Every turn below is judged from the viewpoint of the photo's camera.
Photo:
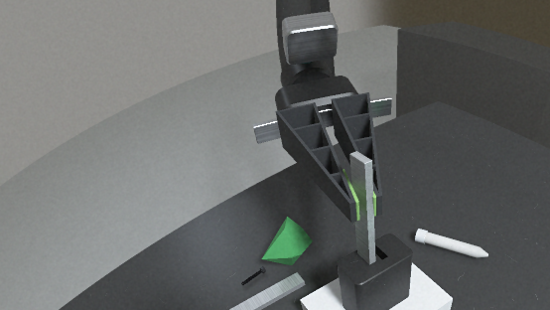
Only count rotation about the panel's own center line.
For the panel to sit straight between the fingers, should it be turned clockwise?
yes
